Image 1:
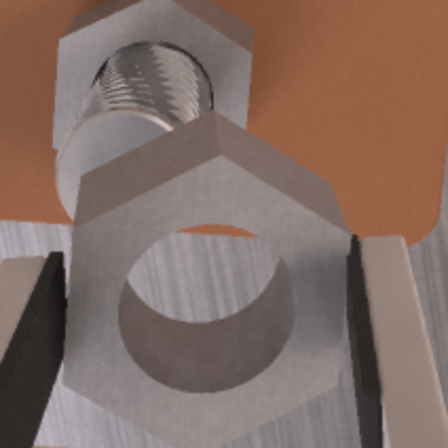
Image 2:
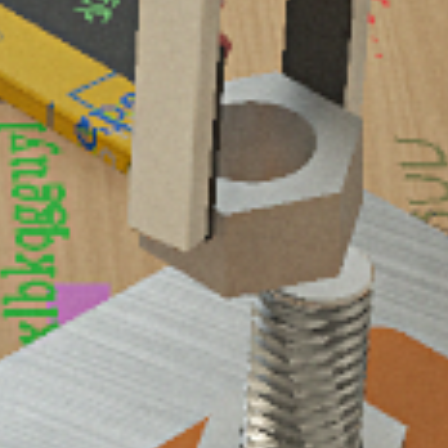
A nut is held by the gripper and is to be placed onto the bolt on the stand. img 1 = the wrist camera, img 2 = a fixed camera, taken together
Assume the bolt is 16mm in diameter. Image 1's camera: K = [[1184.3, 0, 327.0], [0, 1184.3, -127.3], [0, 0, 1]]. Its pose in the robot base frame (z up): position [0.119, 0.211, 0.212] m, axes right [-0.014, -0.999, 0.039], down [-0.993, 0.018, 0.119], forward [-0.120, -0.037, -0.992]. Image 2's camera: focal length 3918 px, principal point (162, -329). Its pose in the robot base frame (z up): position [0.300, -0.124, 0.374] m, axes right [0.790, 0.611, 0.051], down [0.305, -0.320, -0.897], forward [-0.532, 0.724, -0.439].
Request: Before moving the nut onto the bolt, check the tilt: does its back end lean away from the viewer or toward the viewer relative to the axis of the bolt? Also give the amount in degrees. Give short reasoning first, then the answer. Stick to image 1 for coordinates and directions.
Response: If it were straight, the nut would be seen about 25° from end-on
It's seen about 24° from end-on
Its back end leans 25 - 24 = 1° toward the viewer, so its leading end points away from the viewer
Answer: Toward, 1 deg
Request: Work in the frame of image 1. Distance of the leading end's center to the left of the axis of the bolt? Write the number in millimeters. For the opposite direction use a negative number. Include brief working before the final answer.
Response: Leading end at (202, 247), bolt at (124, 178)
Gap along the axis ≈ 8.8 mm
Pushed straight on, it lands at (207, 212)
Its miss has a component of 88.3 px to the right
Scale that way ≈ 9.04 px/mm
Offset = 88.3 / 9.04 = 9.8 mm
Answer: -9.8
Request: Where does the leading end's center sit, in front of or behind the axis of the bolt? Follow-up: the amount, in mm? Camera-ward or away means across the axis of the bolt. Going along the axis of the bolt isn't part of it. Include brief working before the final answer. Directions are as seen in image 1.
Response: Image 1: leading end at (202, 247), bolt at (124, 178)
Image 2: leading end at (251, 226), bolt at (315, 266)
Let g be the gap along the axis, d the offset away from image 1's camera, and s the offset to the right in image 1
s ≈ 9.8 mm
In image 1 it looks 4.1 mm out along the axis: 0.38 g + 0.92 d - 0.09 s = 4.1
In image 2 it looks 4.3 mm out along the axis: 0.82 g + 0.42 d - 0.38 s = 4.3
Solving: g = 8.9 mm, d = 1.7 mm
Answer: Behind, 1.7 mm
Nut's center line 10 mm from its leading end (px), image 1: (206, 291)
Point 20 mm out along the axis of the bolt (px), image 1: (96, 258)
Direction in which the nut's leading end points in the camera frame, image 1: [-0.15, -0.11, 0.98]
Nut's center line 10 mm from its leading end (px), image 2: (251, 164)
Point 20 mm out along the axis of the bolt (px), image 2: (326, 135)
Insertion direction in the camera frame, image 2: [-0.05, 0.90, 0.44]
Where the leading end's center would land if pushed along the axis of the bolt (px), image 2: (247, 284)
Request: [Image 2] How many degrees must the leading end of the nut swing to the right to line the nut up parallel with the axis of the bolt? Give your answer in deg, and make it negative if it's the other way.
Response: -3
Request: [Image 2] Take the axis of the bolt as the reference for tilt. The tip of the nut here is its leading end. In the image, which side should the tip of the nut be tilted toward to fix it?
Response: Left
